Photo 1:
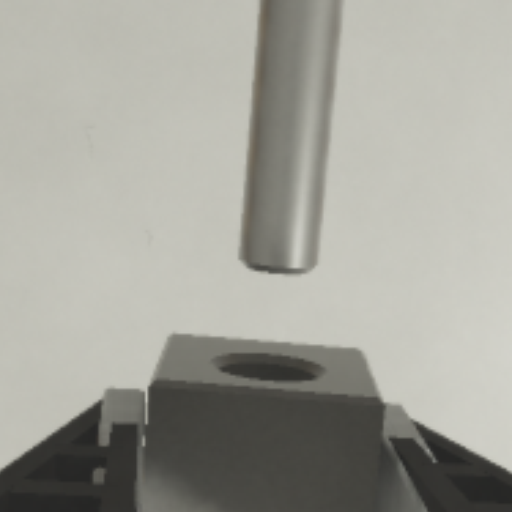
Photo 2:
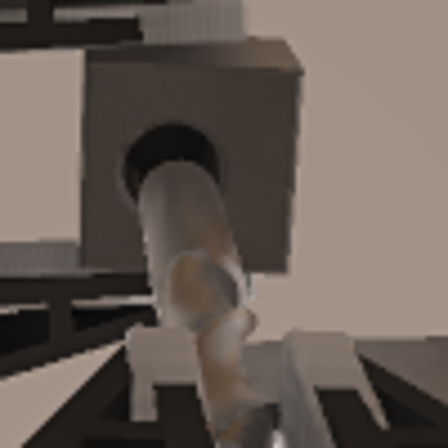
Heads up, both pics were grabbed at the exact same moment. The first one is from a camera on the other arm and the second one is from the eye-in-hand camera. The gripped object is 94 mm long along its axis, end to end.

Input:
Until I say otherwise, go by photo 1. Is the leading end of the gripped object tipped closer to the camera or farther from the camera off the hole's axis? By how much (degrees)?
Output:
0°

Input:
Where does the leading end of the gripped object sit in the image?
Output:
x=277, y=269

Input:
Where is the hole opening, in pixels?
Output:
x=268, y=366

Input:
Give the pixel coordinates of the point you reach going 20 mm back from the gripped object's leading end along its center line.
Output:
x=292, y=107

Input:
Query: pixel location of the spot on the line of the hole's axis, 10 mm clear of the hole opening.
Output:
x=275, y=290

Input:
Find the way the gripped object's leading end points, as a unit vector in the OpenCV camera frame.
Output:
[-0.07, 0.96, 0.25]

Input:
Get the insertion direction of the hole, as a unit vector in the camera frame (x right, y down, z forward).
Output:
[-0.07, 0.96, 0.25]

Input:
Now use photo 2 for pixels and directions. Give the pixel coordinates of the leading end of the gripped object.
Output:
x=178, y=197

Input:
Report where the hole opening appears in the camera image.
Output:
x=172, y=173

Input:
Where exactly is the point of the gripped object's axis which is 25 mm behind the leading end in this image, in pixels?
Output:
x=190, y=252

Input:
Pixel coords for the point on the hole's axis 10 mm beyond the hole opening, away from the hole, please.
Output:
x=176, y=192

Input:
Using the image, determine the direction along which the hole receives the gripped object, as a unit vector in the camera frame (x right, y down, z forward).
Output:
[-0.04, -0.36, 0.93]

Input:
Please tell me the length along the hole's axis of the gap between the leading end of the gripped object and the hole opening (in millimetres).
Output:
12.7

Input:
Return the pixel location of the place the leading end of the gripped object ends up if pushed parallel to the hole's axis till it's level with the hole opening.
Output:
x=172, y=173

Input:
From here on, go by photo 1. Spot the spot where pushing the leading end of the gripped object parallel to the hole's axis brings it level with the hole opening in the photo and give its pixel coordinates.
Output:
x=268, y=366

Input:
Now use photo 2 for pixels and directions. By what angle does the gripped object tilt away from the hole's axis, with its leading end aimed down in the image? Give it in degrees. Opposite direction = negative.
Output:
0

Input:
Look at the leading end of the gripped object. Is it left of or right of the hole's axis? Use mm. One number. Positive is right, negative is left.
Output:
0.0
